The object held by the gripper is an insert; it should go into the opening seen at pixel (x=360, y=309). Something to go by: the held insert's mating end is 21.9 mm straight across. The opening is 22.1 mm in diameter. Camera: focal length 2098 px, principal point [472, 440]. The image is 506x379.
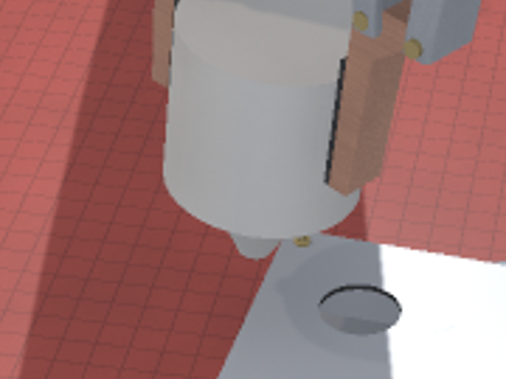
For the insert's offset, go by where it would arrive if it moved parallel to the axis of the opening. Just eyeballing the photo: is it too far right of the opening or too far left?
It's too far left.
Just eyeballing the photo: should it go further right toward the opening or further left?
It should go further right.
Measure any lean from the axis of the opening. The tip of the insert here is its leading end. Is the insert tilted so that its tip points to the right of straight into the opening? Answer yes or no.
no
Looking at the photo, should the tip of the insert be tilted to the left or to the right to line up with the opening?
To the right.
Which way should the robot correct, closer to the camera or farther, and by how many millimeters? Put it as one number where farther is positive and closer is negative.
-10.9 mm
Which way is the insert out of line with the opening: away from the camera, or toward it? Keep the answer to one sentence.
It is out of line away from the camera.
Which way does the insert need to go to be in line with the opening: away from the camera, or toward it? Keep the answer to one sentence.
It needs to go toward the camera.
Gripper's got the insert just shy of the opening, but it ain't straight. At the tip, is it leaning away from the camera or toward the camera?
Away
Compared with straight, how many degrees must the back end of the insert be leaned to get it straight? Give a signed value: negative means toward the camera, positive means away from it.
+2°
